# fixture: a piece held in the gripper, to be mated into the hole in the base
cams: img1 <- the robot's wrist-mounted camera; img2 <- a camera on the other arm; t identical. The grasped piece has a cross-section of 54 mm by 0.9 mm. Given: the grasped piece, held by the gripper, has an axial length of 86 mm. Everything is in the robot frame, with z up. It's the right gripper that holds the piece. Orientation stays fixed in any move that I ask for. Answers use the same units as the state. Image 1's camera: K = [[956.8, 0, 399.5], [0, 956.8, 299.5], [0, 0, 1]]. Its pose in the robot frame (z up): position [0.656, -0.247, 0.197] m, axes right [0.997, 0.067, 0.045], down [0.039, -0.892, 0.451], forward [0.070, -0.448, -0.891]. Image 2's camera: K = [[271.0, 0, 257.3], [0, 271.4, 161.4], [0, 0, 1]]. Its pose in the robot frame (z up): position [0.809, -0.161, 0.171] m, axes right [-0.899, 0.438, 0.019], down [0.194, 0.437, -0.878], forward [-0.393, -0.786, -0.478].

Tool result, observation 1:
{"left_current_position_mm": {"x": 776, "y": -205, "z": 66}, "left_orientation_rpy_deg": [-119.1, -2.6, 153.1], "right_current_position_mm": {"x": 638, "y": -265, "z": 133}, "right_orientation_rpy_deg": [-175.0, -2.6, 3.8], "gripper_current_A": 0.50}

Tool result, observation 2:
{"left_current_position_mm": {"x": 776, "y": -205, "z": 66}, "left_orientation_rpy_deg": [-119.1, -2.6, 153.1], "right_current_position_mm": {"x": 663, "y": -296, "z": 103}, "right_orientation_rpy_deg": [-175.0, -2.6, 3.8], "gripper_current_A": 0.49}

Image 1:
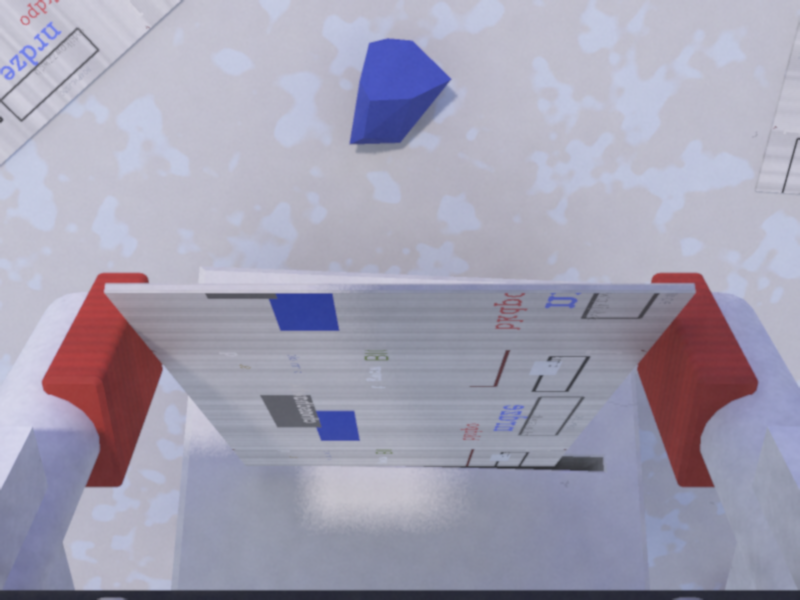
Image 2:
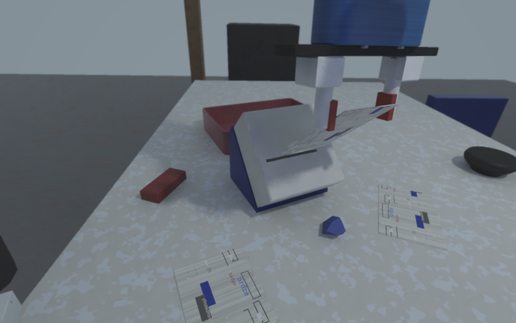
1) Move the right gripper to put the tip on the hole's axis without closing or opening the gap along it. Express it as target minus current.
{"x": 10, "y": 1, "z": -1}
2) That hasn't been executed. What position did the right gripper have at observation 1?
{"x": 638, "y": -265, "z": 133}
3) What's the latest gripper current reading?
0.49 A
